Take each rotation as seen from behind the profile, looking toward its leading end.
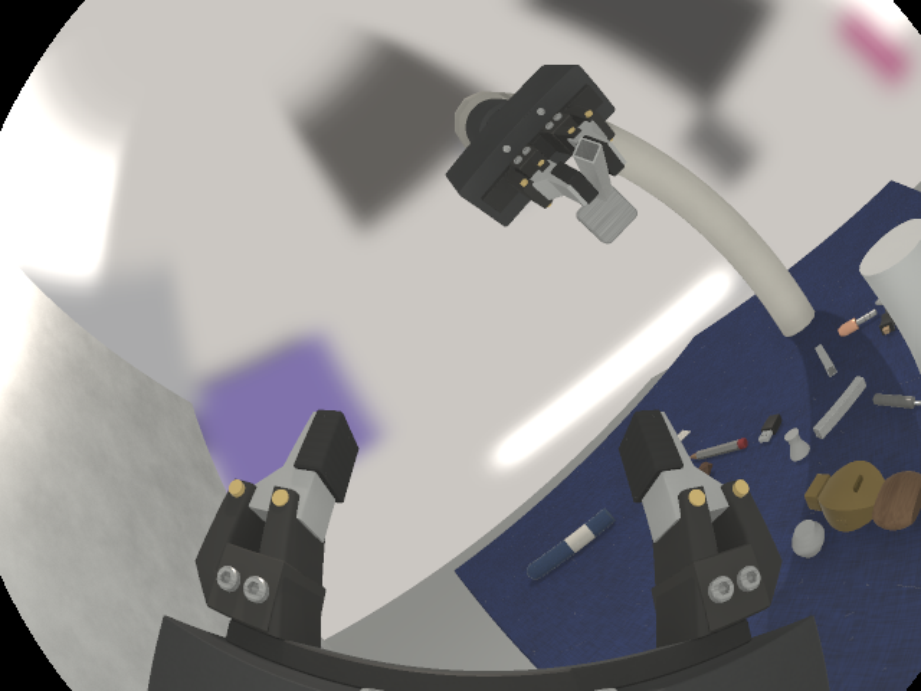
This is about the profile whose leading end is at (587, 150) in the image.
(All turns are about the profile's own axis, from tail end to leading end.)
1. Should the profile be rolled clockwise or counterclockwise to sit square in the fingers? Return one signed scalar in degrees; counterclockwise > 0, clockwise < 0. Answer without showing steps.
19
